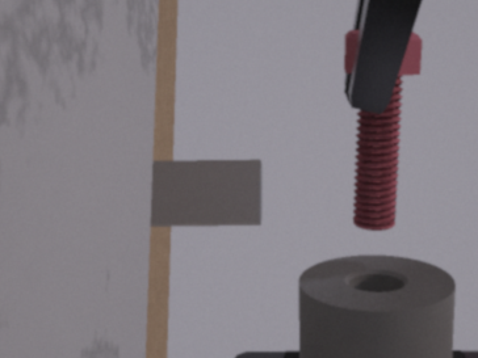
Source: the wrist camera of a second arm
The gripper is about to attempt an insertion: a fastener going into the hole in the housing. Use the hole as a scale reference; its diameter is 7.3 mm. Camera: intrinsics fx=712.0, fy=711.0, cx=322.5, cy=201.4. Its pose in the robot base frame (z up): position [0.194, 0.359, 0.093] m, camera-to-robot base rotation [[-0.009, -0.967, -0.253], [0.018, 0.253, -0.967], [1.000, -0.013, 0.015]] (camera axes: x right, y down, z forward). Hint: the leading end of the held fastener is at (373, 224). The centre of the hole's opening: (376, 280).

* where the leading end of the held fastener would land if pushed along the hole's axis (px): (373, 263)
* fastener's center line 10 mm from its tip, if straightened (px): (375, 152)
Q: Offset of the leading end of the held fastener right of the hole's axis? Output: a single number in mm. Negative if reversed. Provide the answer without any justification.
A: 0
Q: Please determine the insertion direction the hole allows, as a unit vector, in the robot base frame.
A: [-1.00, 0.00, -0.01]
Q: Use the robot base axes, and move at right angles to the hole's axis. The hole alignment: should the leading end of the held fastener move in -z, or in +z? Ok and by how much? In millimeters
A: 0 mm
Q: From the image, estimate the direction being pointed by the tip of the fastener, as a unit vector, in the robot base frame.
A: [-1.00, -0.05, -0.03]
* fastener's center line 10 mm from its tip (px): (377, 152)
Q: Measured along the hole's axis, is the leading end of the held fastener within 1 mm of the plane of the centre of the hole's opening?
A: no
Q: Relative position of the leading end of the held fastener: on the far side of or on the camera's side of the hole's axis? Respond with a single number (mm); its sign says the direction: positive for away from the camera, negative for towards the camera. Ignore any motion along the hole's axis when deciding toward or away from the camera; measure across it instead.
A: 6
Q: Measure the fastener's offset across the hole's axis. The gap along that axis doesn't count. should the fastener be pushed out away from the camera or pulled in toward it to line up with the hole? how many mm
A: pulled in toward the camera, 6 mm
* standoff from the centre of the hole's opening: 6 mm
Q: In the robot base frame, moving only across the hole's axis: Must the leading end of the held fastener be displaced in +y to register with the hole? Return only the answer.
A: yes
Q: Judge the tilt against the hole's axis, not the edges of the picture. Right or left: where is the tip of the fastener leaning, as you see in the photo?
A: left
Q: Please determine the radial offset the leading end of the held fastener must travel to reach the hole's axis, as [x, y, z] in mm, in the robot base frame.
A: [0.0, 6.3, -0.1]
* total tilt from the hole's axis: 3°
